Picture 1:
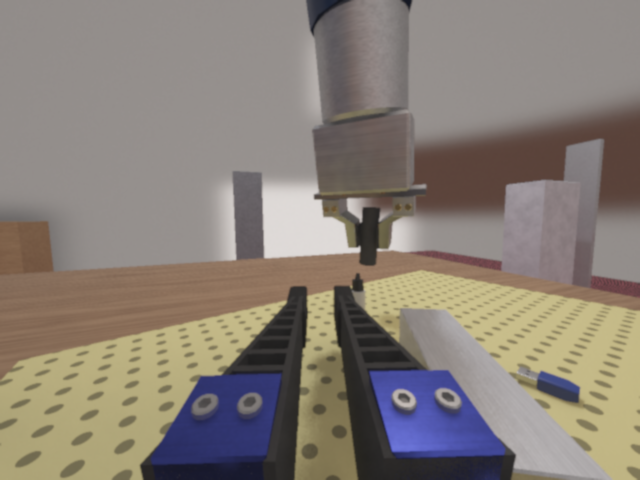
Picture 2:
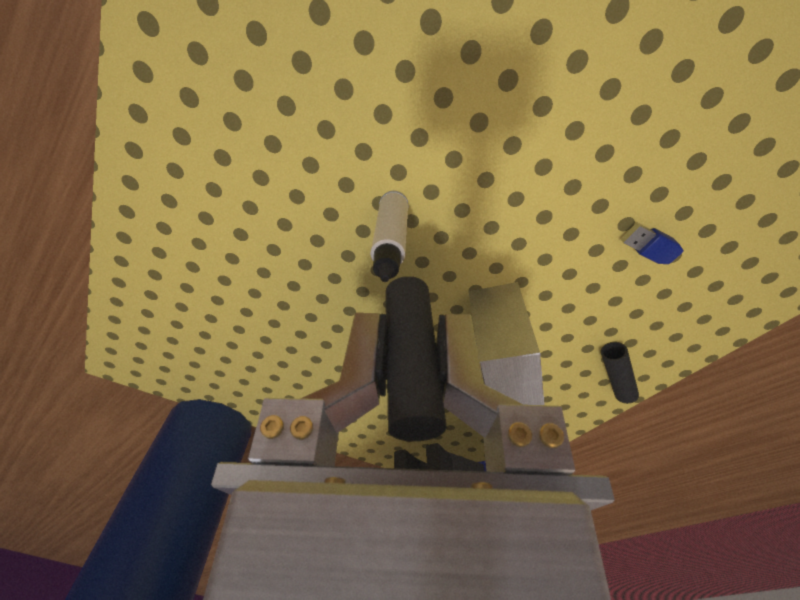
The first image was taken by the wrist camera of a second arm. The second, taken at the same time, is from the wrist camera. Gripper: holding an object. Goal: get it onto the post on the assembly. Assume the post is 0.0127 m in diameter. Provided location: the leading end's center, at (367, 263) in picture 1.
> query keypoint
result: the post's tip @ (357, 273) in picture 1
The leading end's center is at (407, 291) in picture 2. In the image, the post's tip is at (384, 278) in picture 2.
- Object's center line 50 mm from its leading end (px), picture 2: (415, 409)
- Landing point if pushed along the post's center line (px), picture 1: (367, 273)

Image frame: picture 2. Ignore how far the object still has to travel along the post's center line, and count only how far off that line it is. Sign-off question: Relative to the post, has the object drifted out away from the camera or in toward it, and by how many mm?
In toward the camera, 2.5 mm

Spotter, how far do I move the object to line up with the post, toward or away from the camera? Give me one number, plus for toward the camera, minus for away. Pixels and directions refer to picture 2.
-2.5 mm
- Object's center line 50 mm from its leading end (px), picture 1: (370, 214)

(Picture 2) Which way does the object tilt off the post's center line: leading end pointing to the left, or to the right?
Left

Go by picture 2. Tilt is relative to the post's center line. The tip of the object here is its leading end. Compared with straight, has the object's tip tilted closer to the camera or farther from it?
Closer to the camera.

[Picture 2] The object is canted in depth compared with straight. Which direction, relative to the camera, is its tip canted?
Toward the camera

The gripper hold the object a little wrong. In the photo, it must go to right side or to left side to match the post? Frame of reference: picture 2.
Left side
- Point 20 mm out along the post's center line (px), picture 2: (380, 310)
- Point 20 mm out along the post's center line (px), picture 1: (357, 253)
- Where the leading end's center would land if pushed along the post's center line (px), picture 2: (407, 275)
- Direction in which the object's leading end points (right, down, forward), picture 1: [-0.02, 0.98, 0.22]
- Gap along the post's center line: 10.4 mm
